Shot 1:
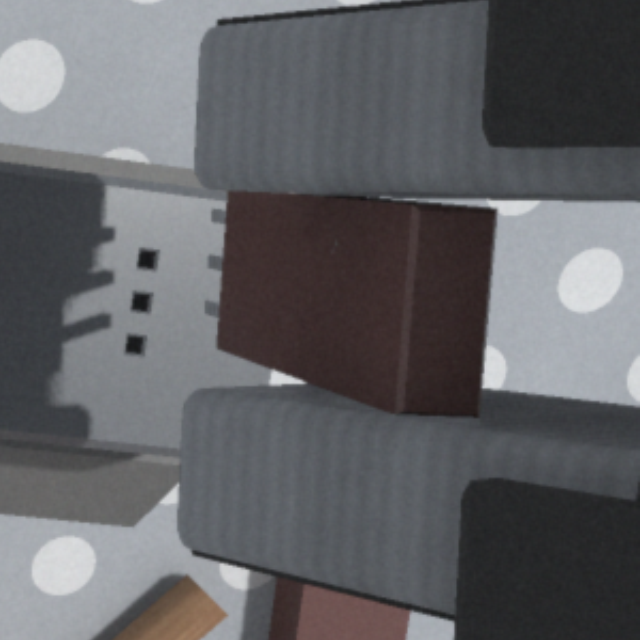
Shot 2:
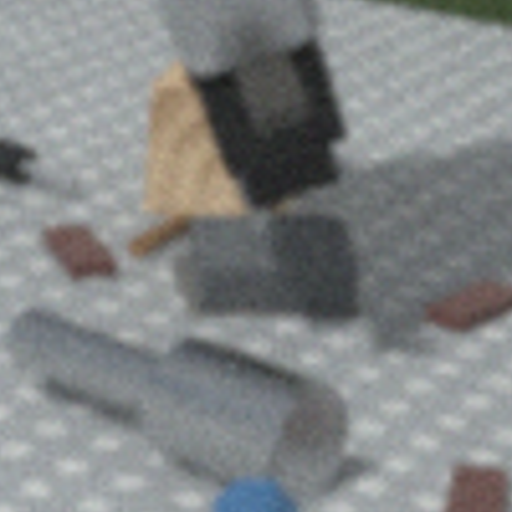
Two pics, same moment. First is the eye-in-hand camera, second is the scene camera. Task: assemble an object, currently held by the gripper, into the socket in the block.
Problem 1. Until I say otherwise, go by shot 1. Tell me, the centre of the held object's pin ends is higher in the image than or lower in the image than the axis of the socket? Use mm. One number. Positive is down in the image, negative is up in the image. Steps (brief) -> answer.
Leading end at (215, 261), socket at (141, 302)
Gap along the axis ≈ 8.0 mm
Pushed straight in, it lands at (159, 255)
Its miss has a component of 49.3 px up in the image
Scale that way ≈ 12.36 px/mm
Offset = 49.3 / 12.36 = 4.0 mm
So: -4.0
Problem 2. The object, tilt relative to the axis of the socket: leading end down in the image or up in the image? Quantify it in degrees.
Up, 3°
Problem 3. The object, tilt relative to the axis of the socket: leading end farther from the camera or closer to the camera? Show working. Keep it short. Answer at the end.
If it were straight, the object would be seen about 31° from end-on
It's seen about 20° from end-on
Its tail end leans 31 - 20 = 11° closer to the camera, so its leading end points farther from the camera
So: Farther
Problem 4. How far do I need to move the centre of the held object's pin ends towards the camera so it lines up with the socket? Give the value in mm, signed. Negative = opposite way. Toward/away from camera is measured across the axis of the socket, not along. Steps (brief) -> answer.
Shot 1: leading end at (215, 261), socket at (141, 302)
Shot 2: leading end at (254, 223), socket at (252, 242)
Let g be the gap along the axis, d the offset away from shot 1's camera, and s the offset downward in shot 1
s ≈ -4.0 mm
In shot 1 it looks 4.6 mm out along the axis: 0.49 g + 0.87 d + 0.03 s = 4.6
In shot 2 it looks 4.4 mm out along the axis: 0.83 g - 0.11 d + 0.55 s = 4.4
Solving: g = 8.1 mm, d = 0.9 mm
So: 0.9
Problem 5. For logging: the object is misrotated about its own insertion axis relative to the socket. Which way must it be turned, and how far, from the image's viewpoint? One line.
clockwise 5 degrees
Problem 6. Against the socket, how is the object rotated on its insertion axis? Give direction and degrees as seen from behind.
Anticlockwise 5°
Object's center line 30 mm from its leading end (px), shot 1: (406, 303)
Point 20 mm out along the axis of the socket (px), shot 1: (292, 328)
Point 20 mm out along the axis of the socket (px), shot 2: (261, 171)
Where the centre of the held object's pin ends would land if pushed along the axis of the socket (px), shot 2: (250, 251)
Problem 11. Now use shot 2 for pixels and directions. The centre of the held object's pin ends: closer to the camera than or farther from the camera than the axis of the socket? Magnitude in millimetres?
Closer, 4.1 mm
